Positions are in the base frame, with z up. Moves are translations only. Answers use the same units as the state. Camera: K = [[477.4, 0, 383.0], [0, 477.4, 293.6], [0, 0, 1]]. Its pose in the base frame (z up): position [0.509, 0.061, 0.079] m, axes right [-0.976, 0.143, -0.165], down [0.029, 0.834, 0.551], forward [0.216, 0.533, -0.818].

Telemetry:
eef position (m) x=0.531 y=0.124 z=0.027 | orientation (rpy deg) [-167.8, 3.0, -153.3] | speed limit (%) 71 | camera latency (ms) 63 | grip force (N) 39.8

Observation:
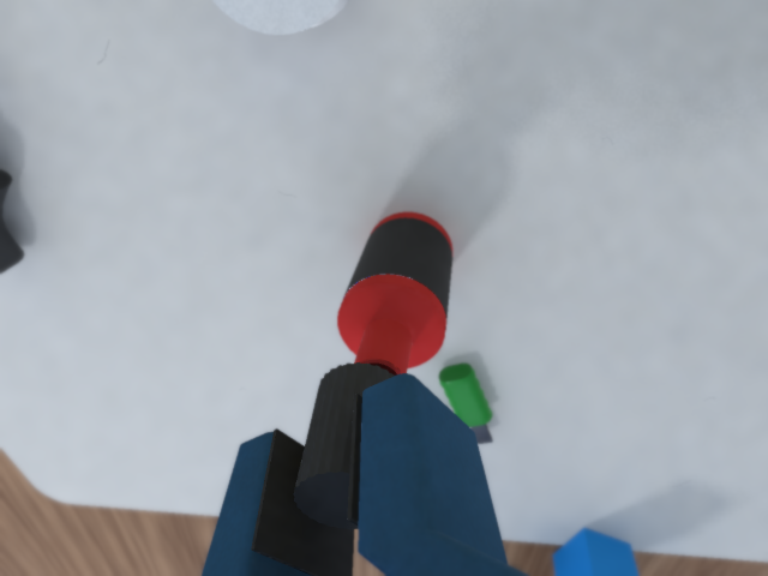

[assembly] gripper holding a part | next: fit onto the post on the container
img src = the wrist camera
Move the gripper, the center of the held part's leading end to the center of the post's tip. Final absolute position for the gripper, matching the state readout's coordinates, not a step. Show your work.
Now at x=0.531 y=0.124 z=0.027
Move by x=-0.002 y=0.002 z=-0.006
x: 0.531 - 0.002 = 0.529
y: 0.124 + 0.002 = 0.126
z: 0.027 - 0.006 = 0.021
So: x=0.529 y=0.126 z=0.021
